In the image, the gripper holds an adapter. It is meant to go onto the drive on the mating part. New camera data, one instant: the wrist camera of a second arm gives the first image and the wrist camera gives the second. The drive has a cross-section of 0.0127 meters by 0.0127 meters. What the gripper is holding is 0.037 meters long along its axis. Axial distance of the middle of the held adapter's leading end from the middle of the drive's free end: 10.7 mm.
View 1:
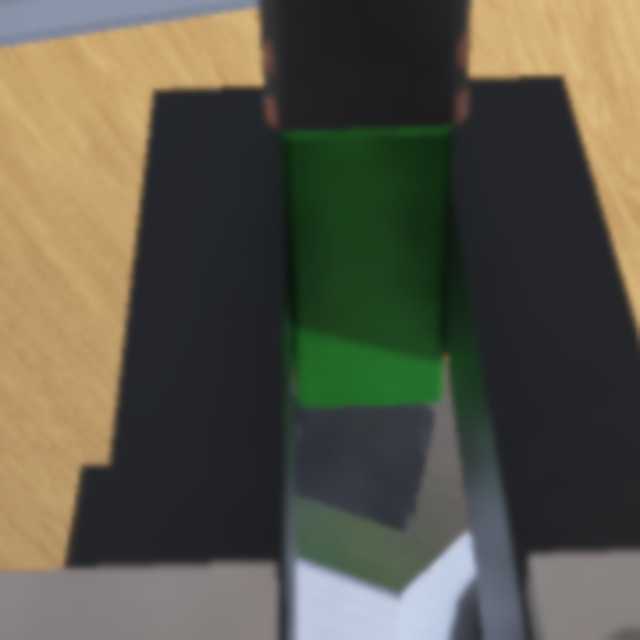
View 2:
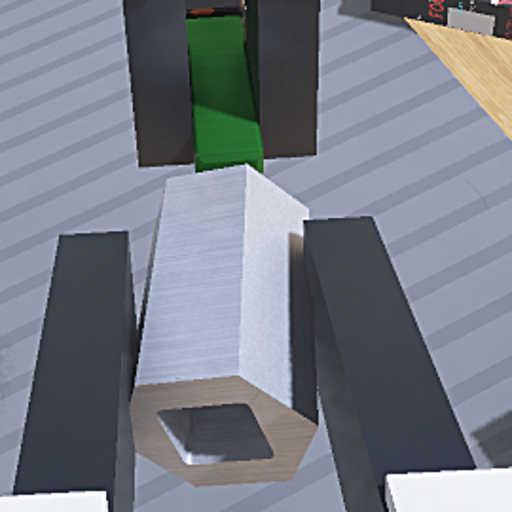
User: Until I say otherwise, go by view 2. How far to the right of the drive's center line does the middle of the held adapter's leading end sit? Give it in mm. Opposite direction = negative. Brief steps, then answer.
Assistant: Leading end at (229, 220), drive at (230, 177)
Gap along the axis ≈ 10.7 mm
Pushed straight on, it lands at (223, 168)
Its miss has a component of 6.0 px to the left
Scale that way ≈ 5.4 px/mm
Offset = 6.0 / 5.4 = 1.1 mm
Answer: -1.1
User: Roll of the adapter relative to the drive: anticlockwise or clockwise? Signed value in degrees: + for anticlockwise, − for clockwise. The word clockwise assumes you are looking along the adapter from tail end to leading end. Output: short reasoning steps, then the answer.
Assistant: Across its leading end, its midline runs from (158, 231) to (303, 208)
Matched to the drive, that would run from (153, 215) to (306, 224)
So it's rolled about 17° anticlockwise
Answer: 17
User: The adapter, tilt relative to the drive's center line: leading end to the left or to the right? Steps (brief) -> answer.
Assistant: Leading end at (229, 220)
30 mm back along its center line: (218, 387)
If it were straight, that would be at (250, 405)
The difference has a component of 28.9 px to the left
At about 6.98 px/mm, that's 28.9 / 6.98 = 4.1 mm
Its tail end leans asin(4.1 / 30) = 8° that way, so its leading end points to the right
Answer: Right
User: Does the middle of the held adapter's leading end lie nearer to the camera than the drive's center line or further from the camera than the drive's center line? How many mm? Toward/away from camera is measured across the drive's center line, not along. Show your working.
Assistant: View 2: leading end at (229, 220), drive at (230, 177)
View 1: leading end at (354, 445), drive at (365, 342)
Let g be the gap along the axis, d the offset away from view 2's camera, and s the offset to the right in view 2
s ≈ -1.1 mm
In view 2 it looks 7.0 mm out along the axis: 0.83 g + 0.56 d = 7.0
In view 1 it looks 8.3 mm out along the axis: 0.52 g - 0.86 d + 0.01 s = 8.3
Solving: g = 10.6 mm, d = -3.2 mm
Answer: 3.2 mm nearer
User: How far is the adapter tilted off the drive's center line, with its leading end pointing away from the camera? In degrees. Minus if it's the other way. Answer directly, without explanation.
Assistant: 10
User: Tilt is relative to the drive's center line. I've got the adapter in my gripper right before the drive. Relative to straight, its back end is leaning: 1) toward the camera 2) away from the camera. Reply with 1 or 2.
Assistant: 1
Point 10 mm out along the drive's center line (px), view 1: (366, 405)
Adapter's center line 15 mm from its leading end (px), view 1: (334, 557)
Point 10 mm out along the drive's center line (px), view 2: (236, 226)
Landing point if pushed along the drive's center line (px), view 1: (352, 378)
